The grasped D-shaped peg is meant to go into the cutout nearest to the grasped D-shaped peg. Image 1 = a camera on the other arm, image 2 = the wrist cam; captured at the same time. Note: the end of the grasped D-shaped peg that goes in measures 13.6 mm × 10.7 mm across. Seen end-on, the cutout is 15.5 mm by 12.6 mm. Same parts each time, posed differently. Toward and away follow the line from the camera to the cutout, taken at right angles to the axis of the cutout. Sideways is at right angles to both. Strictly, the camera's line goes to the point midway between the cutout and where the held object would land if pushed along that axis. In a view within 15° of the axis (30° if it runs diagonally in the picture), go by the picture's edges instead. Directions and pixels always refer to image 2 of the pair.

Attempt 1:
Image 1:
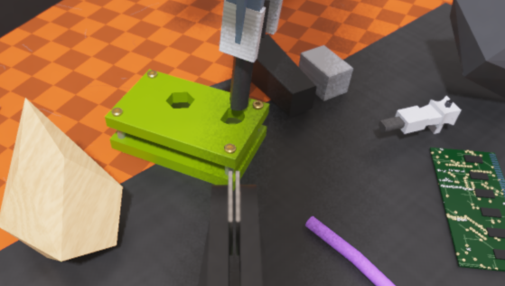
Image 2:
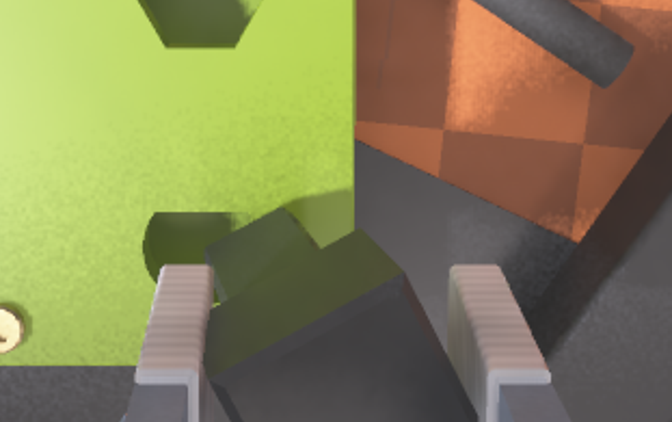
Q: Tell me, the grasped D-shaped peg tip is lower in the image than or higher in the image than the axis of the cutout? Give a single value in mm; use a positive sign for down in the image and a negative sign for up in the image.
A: -0.1
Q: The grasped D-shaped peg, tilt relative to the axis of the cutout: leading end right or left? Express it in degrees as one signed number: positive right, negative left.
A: -9
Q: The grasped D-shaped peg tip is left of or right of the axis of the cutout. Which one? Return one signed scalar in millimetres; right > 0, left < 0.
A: 7.2
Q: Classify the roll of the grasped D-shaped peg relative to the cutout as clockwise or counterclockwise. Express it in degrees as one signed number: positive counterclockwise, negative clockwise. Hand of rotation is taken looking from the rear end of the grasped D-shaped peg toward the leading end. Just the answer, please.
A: 27
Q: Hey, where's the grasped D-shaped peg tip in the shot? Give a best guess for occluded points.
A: (256, 251)
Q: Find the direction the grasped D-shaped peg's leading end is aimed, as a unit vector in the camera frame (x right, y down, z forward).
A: [-0.15, -0.11, 0.98]

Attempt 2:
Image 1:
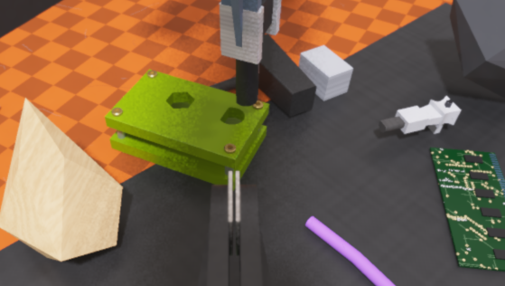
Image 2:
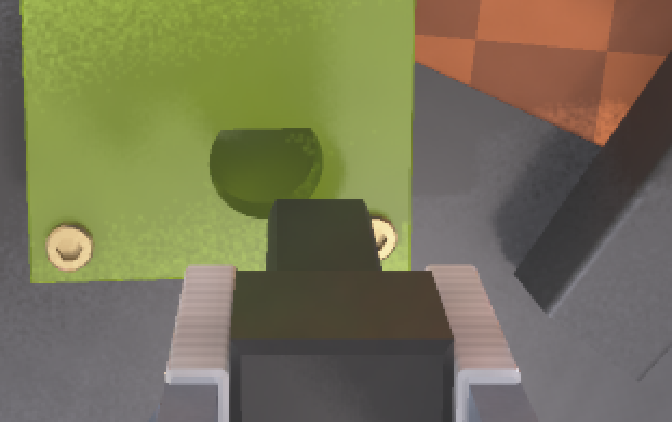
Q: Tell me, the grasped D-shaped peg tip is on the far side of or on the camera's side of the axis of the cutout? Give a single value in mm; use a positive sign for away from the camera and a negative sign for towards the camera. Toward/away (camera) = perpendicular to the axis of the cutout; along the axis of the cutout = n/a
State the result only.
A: 7.8
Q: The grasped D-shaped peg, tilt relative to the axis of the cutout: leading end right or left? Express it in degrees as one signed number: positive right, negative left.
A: 5
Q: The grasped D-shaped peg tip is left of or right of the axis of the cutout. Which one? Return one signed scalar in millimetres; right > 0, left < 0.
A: 3.4
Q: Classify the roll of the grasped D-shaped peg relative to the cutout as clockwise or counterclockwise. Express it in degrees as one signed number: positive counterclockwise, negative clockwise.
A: 0
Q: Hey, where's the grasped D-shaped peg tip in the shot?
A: (319, 227)
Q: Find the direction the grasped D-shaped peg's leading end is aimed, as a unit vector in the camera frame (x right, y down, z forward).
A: [0.00, -0.19, 0.98]

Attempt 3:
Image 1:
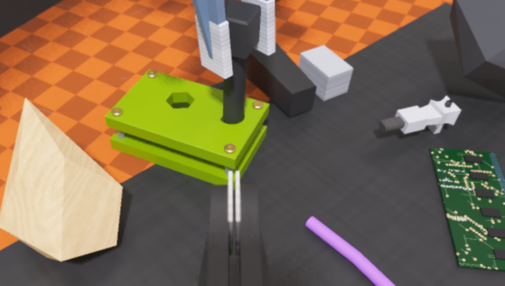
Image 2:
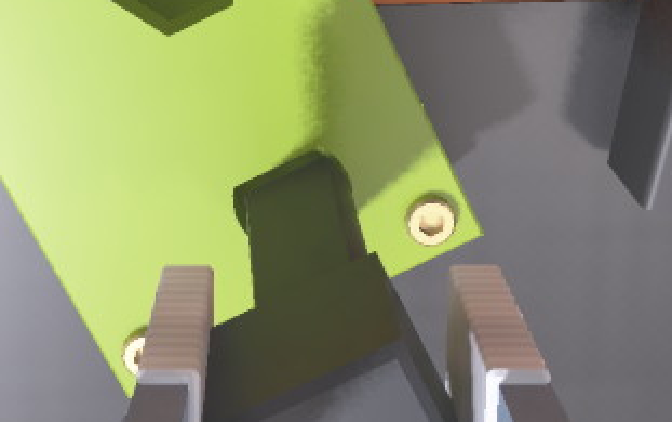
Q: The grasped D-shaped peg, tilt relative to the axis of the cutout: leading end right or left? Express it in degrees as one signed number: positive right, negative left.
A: 0
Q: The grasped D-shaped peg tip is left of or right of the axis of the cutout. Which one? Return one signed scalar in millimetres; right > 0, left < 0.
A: 0.7
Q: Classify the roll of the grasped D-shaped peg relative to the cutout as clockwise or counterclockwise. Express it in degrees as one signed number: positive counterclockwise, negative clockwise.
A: 0
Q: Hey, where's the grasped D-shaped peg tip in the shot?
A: (298, 198)
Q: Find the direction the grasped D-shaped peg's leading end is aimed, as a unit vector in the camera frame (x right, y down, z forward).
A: [-0.05, -0.29, 0.96]
